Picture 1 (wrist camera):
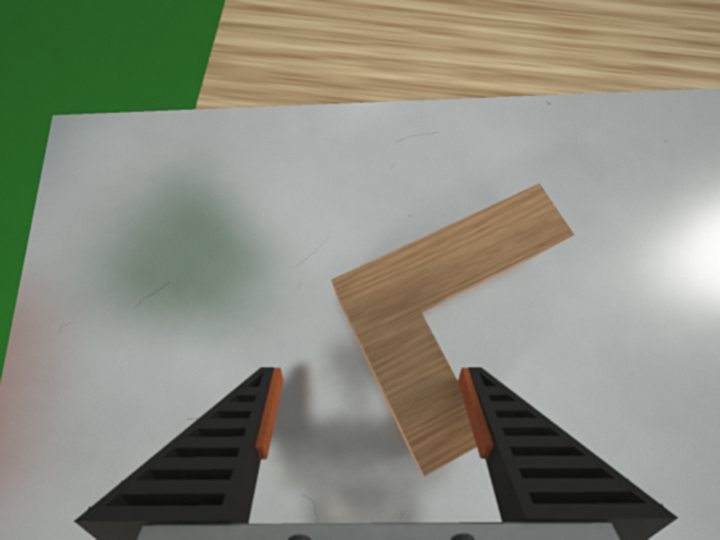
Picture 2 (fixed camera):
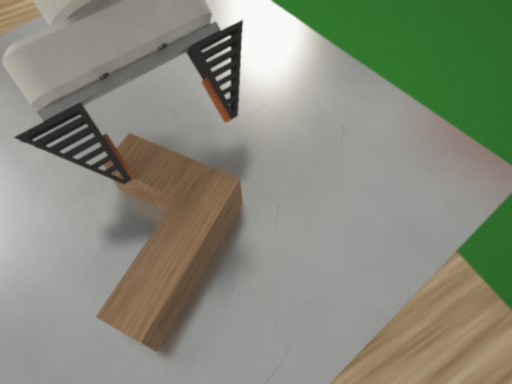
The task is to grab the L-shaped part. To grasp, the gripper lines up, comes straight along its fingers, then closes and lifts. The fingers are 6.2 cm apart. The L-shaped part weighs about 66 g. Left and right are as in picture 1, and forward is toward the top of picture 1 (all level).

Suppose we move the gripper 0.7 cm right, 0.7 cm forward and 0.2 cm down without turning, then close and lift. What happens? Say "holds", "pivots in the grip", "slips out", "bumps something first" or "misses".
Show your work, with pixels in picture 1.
Open fingertips: (304, 352) and (475, 352)
Their height above the table: 3.2 cm
Way in: clear.
The fingers overlap it by 0.1 cm from their tips.
They meet a corner or a slope.
That's too steep for friction to hold.
Answer: slips out
